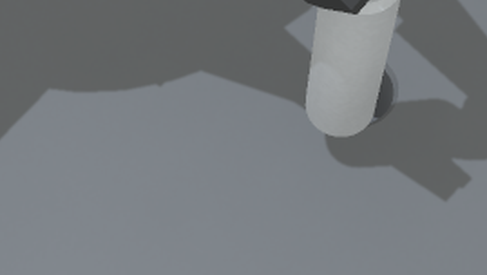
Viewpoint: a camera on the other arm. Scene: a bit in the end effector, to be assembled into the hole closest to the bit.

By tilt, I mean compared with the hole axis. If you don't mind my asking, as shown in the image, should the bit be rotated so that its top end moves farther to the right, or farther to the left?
Its top end should move 5.6° farther to the left.
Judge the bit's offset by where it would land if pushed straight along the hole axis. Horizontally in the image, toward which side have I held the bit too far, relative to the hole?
The left.
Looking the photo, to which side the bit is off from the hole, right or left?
Left
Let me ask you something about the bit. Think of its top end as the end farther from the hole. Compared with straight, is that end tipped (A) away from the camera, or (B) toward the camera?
A
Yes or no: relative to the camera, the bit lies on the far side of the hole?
No
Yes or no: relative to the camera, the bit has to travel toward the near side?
No
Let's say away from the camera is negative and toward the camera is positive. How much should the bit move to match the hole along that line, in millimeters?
-7.4 mm
